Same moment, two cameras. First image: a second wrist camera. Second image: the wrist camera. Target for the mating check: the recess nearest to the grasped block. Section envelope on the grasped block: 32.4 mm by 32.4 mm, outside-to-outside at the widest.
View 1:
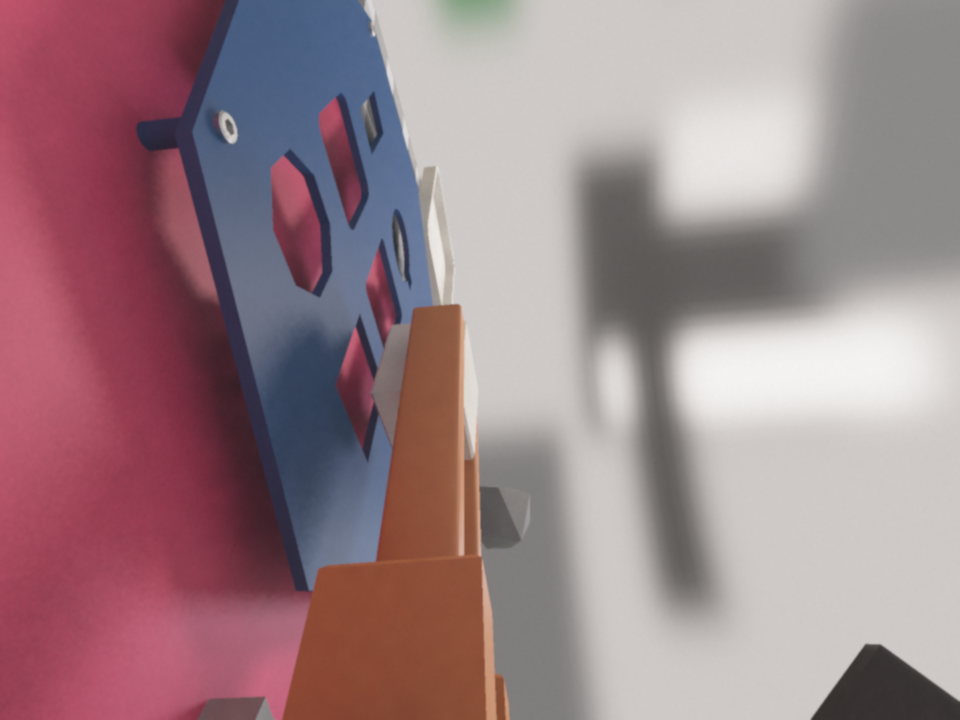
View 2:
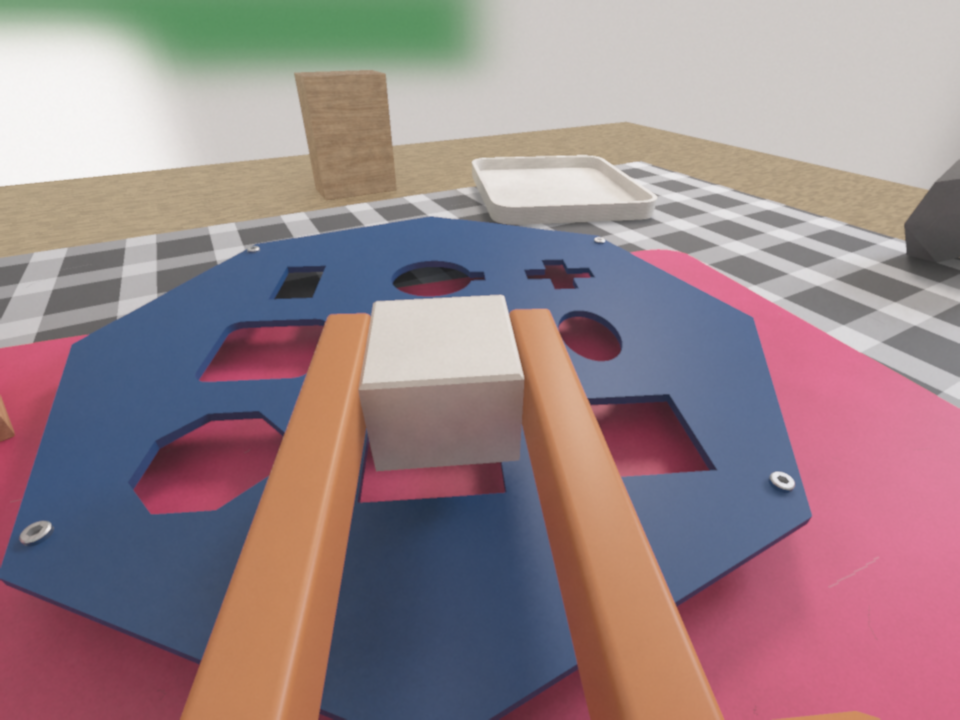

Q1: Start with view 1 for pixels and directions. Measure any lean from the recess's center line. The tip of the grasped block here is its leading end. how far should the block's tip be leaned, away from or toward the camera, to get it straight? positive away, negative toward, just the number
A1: -2°
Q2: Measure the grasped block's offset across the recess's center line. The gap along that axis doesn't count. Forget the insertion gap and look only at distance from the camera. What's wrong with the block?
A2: Too far from the camera.
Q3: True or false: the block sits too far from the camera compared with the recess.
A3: True
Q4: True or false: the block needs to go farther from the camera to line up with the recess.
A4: False
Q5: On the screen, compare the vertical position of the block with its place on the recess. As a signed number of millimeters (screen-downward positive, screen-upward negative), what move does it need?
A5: -3 mm
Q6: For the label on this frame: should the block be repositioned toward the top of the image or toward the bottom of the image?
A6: Top
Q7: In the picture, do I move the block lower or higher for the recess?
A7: Move it higher in the picture.
